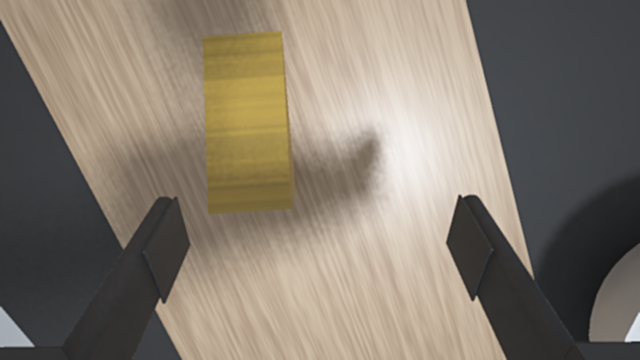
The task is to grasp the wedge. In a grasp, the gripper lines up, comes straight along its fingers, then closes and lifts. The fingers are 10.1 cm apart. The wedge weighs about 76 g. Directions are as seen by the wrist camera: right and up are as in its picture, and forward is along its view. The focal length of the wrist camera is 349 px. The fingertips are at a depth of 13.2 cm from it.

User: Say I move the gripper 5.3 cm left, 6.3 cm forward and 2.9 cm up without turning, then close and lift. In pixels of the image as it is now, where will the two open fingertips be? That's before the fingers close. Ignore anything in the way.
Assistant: (133, 155) and (314, 154)

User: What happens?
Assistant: It's held firmly, and lifts cleanly.

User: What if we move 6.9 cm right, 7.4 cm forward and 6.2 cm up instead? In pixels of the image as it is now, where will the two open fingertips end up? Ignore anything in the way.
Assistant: (350, 101) and (521, 100)

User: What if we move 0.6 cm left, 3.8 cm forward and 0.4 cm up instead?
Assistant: (202, 204) and (410, 202)

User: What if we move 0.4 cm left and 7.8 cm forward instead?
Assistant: (228, 206) and (396, 205)

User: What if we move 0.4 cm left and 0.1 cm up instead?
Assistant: (174, 218) and (441, 217)

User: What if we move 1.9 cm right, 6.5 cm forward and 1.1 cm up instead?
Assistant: (262, 188) and (440, 187)

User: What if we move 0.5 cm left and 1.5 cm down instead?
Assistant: (170, 260) and (437, 258)

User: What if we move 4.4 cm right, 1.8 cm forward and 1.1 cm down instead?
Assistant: (303, 242) and (538, 240)

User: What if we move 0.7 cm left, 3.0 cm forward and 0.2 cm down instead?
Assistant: (194, 219) and (412, 217)
